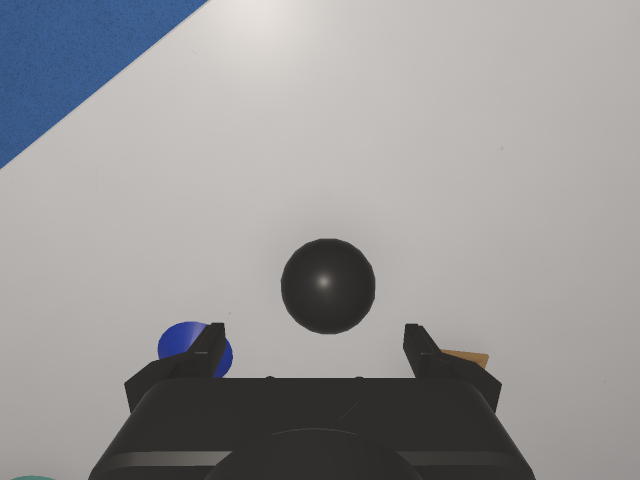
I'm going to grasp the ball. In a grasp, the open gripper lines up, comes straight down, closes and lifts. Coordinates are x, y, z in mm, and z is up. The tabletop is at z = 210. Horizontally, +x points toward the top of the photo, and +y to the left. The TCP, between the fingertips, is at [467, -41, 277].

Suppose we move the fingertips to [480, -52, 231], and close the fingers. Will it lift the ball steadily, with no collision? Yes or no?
Yes

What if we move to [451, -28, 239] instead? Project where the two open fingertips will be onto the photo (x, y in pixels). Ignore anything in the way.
[223, 321] and [366, 322]

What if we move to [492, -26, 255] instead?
[207, 277] and [372, 278]
